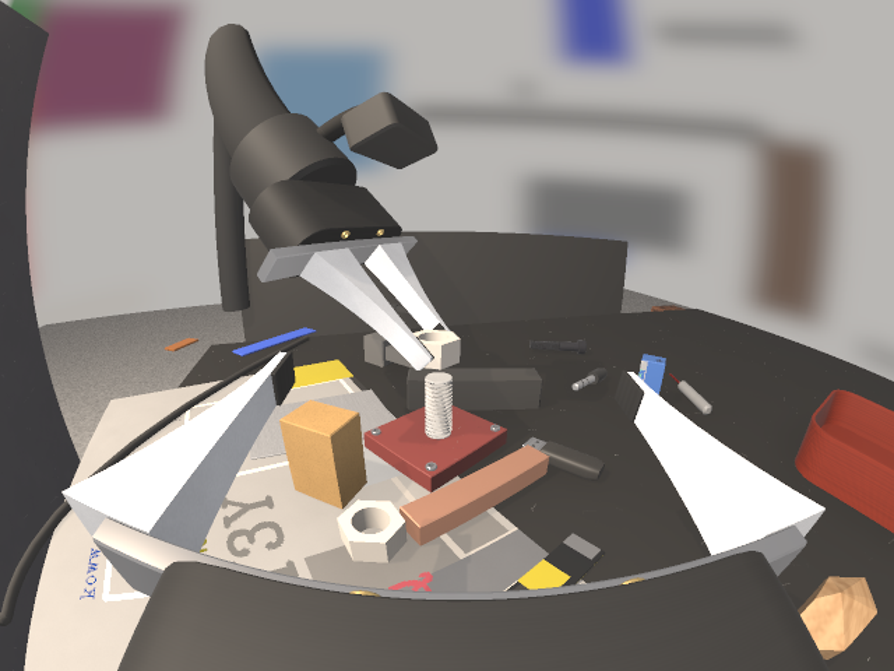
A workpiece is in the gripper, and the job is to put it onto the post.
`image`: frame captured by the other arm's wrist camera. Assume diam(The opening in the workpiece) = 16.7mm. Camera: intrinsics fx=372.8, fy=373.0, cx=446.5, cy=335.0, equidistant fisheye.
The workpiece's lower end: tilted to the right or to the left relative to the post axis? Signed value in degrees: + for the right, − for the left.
0
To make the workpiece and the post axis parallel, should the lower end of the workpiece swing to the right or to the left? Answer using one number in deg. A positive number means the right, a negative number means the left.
0
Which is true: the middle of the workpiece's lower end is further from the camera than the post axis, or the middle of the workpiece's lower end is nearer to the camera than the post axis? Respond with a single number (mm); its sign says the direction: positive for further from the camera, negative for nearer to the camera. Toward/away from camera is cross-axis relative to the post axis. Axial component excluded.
+1.7
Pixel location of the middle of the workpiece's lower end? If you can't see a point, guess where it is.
x=433, y=360
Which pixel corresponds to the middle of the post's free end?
x=438, y=377
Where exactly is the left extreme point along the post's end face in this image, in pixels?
x=425, y=377
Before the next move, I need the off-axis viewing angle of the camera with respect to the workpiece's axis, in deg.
69 deg
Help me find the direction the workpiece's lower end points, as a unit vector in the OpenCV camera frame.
[-0.02, 0.96, 0.29]
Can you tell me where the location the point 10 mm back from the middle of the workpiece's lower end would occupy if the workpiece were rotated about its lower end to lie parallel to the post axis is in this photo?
x=433, y=343
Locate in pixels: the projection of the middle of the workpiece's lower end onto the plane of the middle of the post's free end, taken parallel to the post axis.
x=433, y=375
